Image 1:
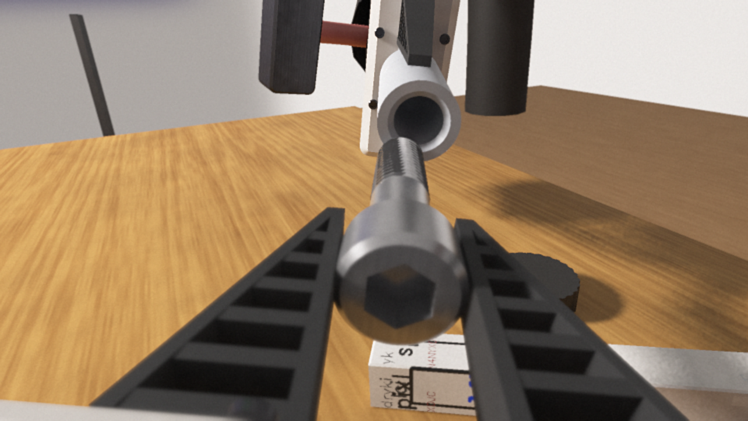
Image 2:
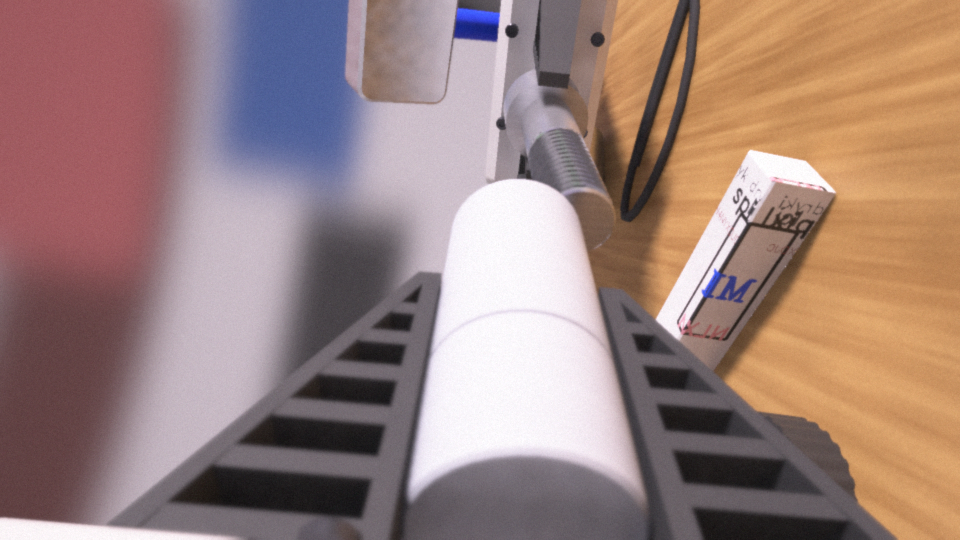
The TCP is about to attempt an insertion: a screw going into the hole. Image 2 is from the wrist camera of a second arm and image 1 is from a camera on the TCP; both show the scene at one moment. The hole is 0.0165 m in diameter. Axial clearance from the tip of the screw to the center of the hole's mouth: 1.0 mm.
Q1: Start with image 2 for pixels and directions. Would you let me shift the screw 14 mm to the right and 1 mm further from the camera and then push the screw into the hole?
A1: Not yet. That move goes the wrong way. Tilt the screw's tail end 3° to the right and 3° further from the camera, pivoting on its tip. Move the screw 14 mm to the left and 1 mm further from the camera. Then slide it straight in.
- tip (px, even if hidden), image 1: (400, 159)
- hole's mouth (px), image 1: (418, 122)
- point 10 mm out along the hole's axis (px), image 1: (420, 132)
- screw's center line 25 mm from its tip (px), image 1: (400, 186)
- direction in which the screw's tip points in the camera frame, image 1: [0.06, -0.41, 0.91]
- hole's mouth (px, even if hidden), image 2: (516, 239)
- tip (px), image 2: (579, 223)
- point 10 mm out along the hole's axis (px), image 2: (515, 218)
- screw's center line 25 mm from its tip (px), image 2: (563, 173)
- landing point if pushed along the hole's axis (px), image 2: (579, 225)
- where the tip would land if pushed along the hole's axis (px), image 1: (400, 157)
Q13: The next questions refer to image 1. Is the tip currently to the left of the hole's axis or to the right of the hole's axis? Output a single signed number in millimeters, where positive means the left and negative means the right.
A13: 8
